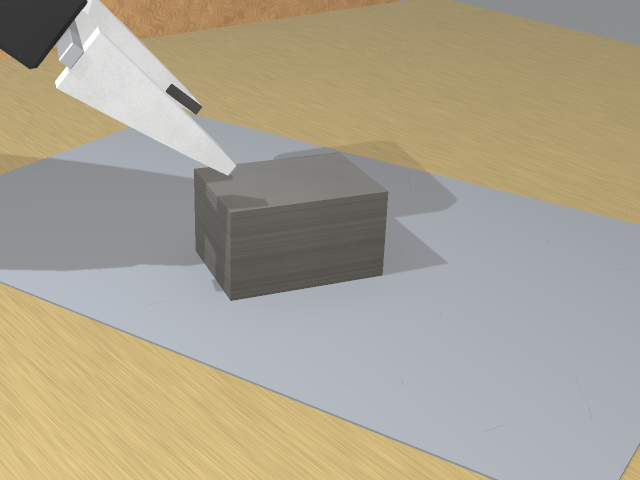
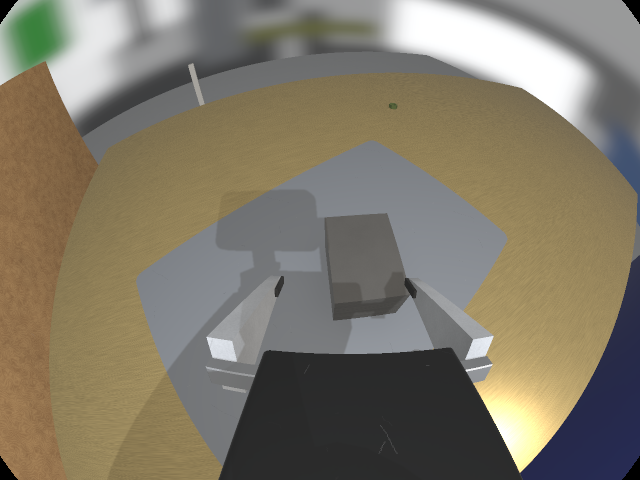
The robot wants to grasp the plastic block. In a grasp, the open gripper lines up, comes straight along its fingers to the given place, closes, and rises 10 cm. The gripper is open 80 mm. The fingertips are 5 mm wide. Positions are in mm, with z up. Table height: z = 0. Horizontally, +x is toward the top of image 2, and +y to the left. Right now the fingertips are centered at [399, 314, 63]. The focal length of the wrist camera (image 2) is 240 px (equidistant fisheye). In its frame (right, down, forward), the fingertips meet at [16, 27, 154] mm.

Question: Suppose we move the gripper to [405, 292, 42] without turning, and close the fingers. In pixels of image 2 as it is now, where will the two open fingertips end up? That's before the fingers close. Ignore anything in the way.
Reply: [318, 283] and [421, 283]

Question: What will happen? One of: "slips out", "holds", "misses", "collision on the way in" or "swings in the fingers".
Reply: holds

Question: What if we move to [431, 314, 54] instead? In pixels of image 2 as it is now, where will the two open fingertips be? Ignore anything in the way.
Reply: [289, 245] and [393, 247]

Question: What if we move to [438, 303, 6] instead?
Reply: [307, 268] and [391, 269]
